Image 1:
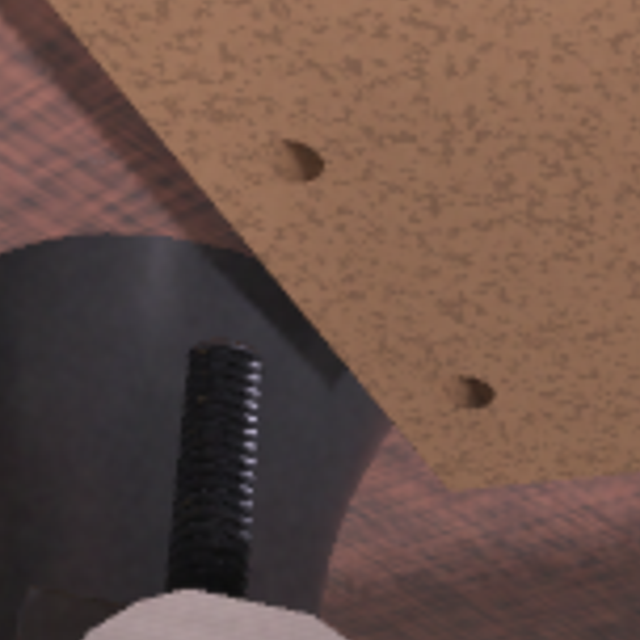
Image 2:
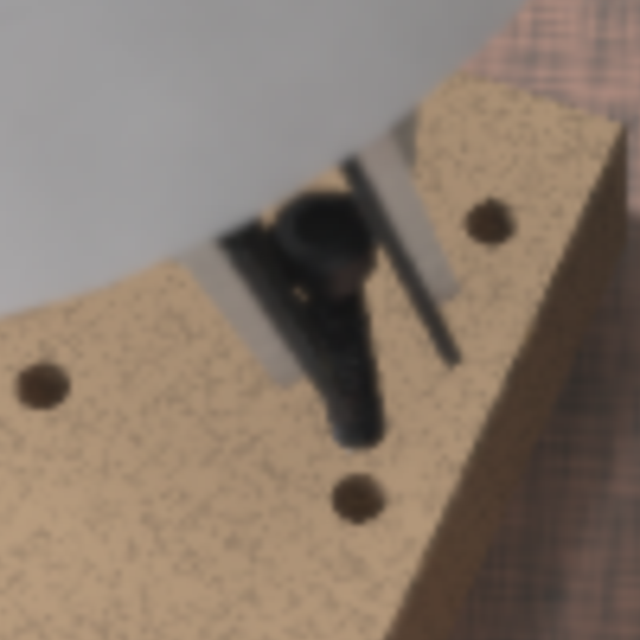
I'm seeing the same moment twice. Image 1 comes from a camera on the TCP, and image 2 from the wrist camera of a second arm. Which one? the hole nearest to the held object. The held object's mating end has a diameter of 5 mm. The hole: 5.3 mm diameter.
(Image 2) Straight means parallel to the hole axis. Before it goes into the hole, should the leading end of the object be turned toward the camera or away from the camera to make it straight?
away
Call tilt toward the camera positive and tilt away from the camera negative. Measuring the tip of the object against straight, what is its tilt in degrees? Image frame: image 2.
+4°
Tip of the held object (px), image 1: x=226, y=356
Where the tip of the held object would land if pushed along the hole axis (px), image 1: x=253, y=159
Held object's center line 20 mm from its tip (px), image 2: x=329, y=269
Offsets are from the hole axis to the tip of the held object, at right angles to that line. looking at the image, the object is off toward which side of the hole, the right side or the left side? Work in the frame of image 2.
the right side
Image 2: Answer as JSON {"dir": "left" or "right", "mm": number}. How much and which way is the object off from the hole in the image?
{"dir": "right", "mm": 1.3}
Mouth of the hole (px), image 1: x=287, y=162
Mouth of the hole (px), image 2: x=359, y=498
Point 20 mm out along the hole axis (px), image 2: x=330, y=375
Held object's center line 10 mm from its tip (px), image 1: x=211, y=527
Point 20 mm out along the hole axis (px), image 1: x=252, y=449
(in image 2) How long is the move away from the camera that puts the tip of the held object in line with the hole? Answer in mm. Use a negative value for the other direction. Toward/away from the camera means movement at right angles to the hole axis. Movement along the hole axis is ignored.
2.1
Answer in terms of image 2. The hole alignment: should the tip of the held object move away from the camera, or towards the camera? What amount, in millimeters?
Away, 2.1 mm
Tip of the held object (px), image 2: x=359, y=430
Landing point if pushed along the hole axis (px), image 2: x=377, y=515
